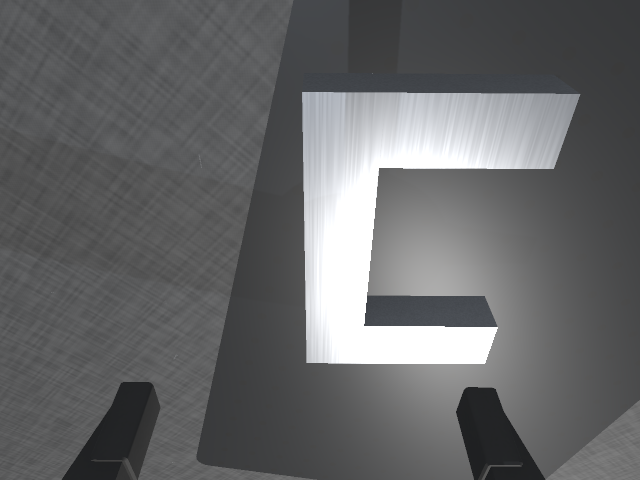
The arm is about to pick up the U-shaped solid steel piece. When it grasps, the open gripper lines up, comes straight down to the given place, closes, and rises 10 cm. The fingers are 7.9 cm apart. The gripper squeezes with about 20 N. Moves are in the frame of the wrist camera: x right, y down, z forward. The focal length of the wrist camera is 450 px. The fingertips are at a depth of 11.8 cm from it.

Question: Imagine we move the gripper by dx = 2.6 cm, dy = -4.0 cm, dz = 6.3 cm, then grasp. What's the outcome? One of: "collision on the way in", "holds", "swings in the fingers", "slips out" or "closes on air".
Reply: holds

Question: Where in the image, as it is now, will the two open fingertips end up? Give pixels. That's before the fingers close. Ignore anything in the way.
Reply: (279, 242) and (475, 246)

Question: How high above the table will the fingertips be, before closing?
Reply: 0.7 cm

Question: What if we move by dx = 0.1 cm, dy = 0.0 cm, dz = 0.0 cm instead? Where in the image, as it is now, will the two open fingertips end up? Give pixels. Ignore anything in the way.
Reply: (163, 395) and (464, 399)

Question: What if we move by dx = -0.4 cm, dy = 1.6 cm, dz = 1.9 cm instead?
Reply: (165, 425) and (426, 429)

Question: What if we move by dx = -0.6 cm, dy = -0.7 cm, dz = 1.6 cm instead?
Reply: (156, 354) and (422, 358)

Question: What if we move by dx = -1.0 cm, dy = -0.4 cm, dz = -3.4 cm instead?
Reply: (38, 437) and (462, 443)
